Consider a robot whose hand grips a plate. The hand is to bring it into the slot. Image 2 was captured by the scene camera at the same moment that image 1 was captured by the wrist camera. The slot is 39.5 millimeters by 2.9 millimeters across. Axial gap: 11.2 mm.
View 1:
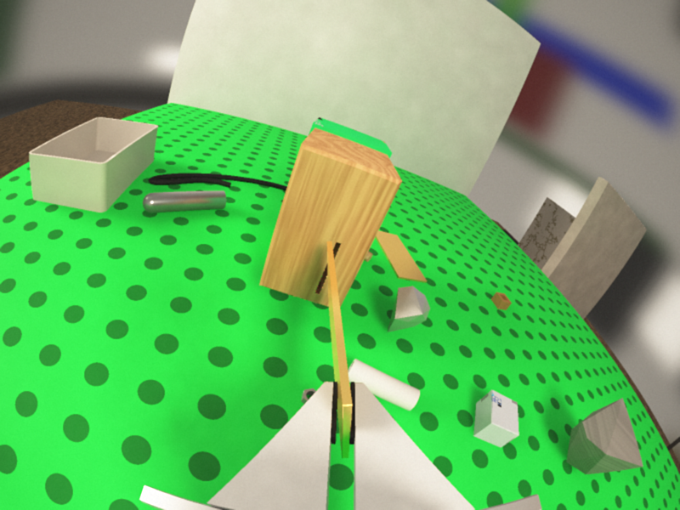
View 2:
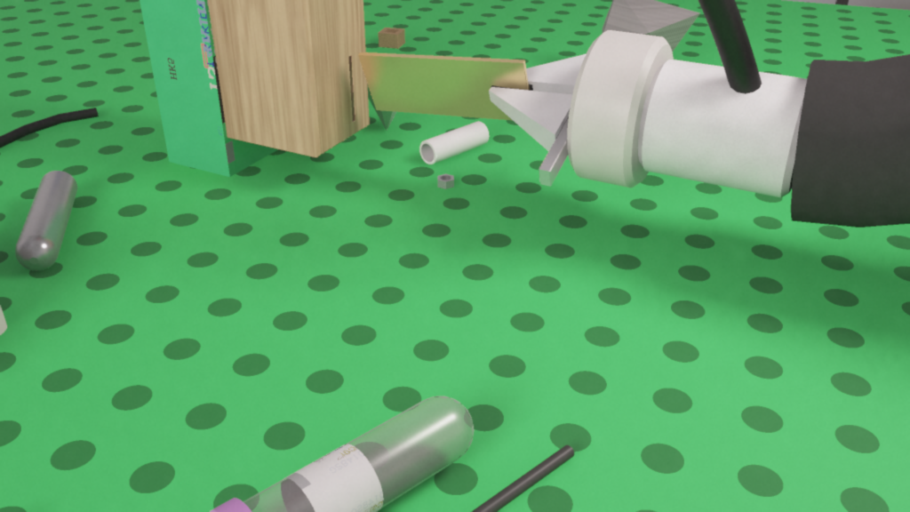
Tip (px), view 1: (329, 272)
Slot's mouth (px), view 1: (327, 269)
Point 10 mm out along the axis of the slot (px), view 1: (326, 279)
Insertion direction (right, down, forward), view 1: [0.03, -0.52, 0.85]
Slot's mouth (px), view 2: (352, 89)
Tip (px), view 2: (368, 82)
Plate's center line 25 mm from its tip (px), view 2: (407, 84)
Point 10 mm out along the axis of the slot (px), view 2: (366, 92)
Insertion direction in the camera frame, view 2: [-0.89, -0.23, 0.39]
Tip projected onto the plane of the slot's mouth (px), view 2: (351, 79)
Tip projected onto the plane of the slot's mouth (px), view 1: (331, 261)
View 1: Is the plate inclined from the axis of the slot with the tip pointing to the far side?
Yes
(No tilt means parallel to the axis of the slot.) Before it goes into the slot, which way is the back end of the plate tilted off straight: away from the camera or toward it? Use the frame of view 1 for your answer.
The back end is tilted 3° toward the camera.
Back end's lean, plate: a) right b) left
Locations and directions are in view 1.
a
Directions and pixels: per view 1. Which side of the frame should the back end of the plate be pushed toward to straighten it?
Left
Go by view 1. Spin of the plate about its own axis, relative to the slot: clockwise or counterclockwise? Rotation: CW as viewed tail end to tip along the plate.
Counterclockwise
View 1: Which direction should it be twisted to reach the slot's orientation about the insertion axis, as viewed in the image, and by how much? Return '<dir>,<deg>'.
clockwise,20
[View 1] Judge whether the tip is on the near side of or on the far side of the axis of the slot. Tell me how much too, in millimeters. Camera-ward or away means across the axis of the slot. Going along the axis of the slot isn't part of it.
6 mm to the near side
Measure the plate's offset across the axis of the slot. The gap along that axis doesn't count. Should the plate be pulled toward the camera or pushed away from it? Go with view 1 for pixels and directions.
pushed
